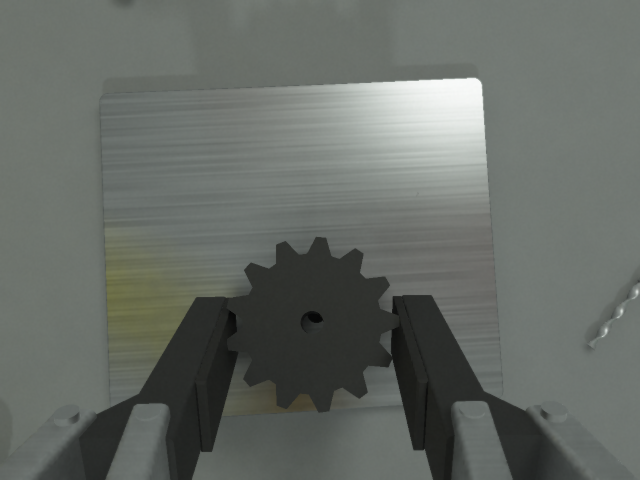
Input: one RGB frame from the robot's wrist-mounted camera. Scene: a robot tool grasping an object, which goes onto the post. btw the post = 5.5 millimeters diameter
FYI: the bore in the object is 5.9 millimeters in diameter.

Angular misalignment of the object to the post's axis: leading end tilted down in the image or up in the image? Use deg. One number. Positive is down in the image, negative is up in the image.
7
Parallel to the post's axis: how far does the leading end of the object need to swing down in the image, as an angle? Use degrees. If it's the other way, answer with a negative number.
-7
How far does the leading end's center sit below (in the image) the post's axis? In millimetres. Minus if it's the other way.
2.3
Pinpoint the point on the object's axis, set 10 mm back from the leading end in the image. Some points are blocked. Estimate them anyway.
(312, 323)
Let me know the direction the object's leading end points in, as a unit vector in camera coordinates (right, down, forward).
[0.01, 0.17, 0.98]
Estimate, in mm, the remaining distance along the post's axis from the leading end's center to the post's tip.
Can't tell exactly from nearly end-on: roughly 3 to 21 mm. A look from the side would help.
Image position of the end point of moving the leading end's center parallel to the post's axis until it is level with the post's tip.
(312, 321)
